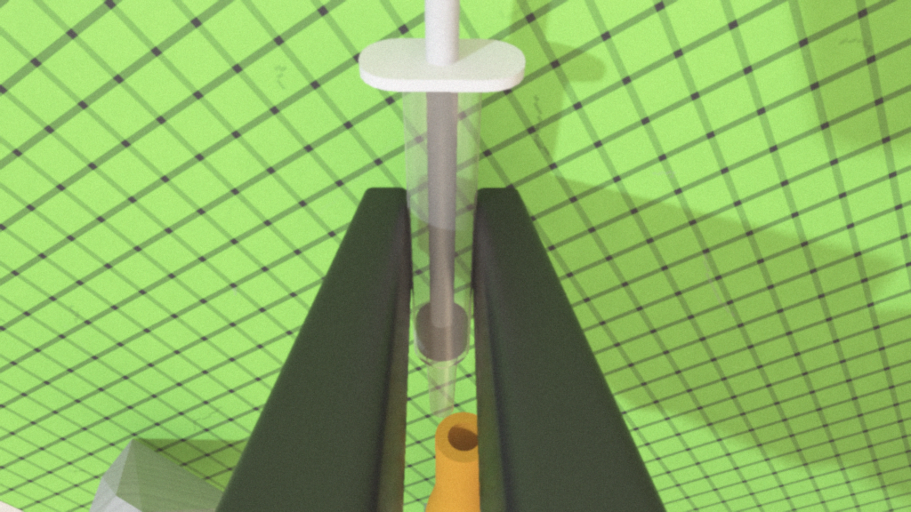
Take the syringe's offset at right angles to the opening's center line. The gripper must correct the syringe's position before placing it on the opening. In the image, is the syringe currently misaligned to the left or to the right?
To the left
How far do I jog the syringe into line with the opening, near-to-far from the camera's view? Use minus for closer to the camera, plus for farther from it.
-1.6 mm
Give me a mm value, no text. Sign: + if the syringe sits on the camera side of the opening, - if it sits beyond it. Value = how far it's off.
-1.6
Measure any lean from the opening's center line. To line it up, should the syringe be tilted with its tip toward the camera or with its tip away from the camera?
Tilt it 2° with its tip toward the camera.
